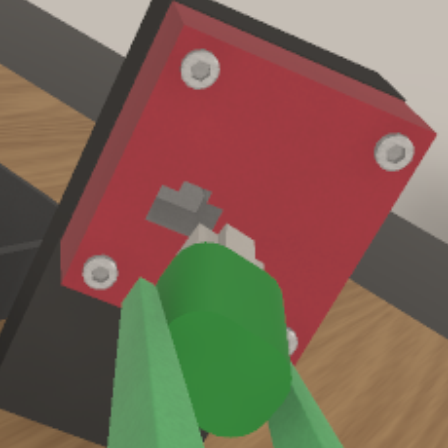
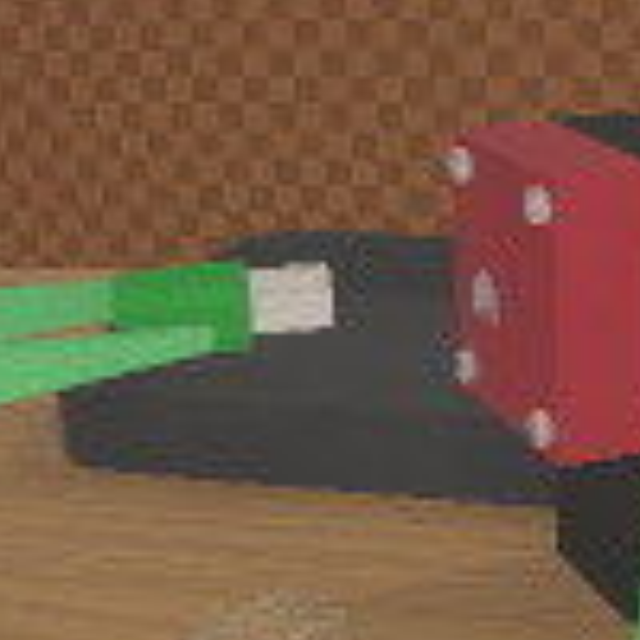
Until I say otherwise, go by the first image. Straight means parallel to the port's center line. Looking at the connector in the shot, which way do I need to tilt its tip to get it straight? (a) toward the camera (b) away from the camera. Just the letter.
a
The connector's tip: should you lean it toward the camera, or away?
toward
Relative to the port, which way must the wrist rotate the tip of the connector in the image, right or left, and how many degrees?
Left, 6.8 degrees
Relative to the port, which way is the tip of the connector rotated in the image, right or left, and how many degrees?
Right, 6.8 degrees
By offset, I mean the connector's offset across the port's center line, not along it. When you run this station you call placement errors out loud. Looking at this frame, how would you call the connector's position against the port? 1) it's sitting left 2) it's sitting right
2
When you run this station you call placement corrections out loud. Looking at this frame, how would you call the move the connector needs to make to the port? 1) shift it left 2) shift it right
1
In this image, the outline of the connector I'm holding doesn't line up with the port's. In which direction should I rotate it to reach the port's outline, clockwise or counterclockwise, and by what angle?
Counterclockwise, 8.0°.
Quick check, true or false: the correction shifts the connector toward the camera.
False
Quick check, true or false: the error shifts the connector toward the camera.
True
